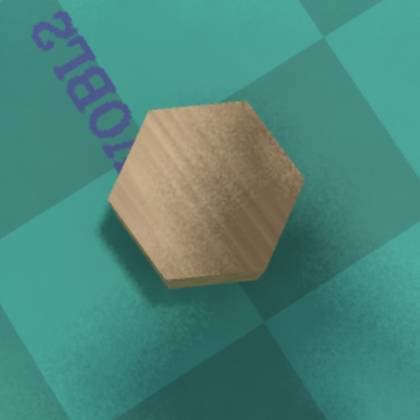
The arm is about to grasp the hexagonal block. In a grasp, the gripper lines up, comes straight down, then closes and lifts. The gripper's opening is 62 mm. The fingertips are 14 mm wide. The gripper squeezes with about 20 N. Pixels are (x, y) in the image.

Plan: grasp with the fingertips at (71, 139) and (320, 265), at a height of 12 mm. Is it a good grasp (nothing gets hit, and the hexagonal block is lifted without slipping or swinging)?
Yes
